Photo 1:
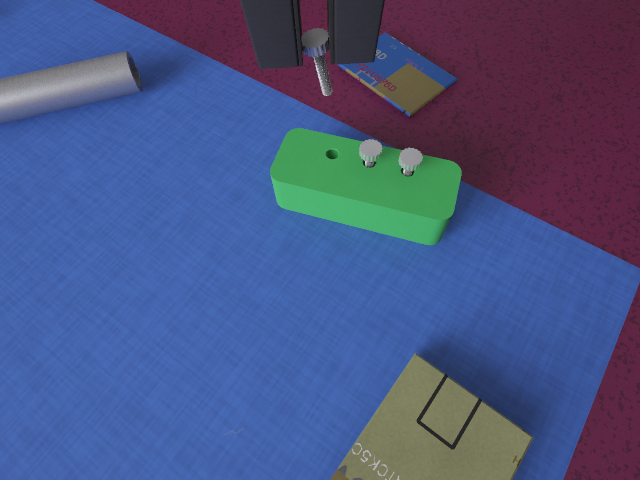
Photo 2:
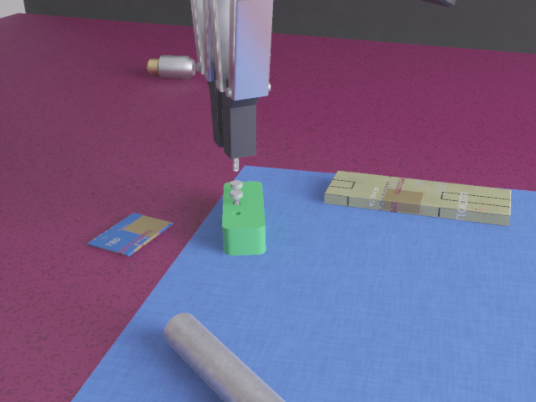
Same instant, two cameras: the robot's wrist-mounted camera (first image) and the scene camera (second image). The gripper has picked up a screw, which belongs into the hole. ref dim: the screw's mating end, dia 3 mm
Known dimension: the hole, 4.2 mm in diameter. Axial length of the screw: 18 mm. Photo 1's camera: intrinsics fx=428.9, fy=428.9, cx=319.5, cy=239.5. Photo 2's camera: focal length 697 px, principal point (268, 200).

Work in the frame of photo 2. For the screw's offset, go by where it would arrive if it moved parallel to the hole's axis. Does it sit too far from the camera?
No.

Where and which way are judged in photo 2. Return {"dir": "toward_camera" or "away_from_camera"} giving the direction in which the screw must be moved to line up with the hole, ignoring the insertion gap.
{"dir": "away_from_camera"}

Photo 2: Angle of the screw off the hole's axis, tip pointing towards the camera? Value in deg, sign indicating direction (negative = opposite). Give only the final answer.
-9

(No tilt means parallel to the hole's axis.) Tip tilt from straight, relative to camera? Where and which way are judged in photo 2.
9° away from the camera.

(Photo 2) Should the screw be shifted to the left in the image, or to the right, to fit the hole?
It should be shifted to the left.
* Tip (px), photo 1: (327, 92)
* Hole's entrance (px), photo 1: (332, 153)
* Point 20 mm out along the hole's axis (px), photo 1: (331, 109)
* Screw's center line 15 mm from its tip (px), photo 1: (316, 46)
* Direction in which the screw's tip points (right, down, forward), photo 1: [0.20, 0.45, 0.87]
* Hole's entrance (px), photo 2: (236, 213)
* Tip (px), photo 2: (235, 170)
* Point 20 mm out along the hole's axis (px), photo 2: (235, 181)
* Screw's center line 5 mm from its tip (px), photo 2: (235, 162)
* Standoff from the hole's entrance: 2.7 cm
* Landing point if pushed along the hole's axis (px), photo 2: (237, 214)
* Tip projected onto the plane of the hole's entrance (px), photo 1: (329, 154)
